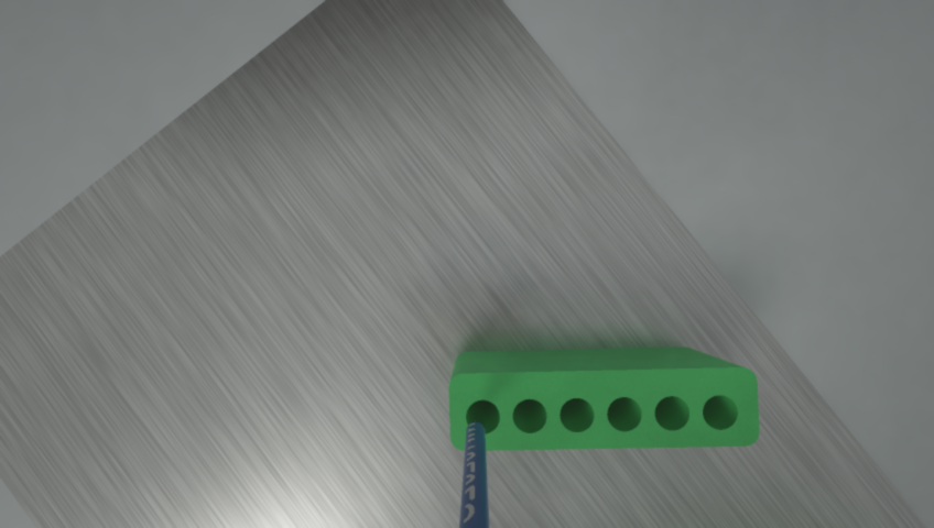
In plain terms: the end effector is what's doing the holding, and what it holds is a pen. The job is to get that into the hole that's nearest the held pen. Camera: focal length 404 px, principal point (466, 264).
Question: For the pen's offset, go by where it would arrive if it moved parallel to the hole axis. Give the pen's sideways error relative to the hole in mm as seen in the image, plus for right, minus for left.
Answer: -3.1 mm

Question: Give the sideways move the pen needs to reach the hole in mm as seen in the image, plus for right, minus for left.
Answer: +3.1 mm

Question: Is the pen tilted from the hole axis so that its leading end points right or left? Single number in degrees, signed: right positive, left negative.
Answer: 0

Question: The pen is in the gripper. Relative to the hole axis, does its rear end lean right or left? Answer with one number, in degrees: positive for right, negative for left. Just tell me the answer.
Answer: 0

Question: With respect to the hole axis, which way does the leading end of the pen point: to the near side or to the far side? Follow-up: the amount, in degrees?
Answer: 0 degrees

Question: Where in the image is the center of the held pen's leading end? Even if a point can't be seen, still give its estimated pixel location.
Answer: (475, 421)

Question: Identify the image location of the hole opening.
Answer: (482, 417)

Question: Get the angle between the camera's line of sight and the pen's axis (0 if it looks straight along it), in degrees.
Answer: 20 degrees

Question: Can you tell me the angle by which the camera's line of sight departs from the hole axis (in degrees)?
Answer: 20 degrees

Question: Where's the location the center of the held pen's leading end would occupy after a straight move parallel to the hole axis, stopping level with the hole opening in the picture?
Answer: (475, 416)

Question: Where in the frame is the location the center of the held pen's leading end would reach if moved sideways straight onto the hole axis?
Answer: (483, 421)
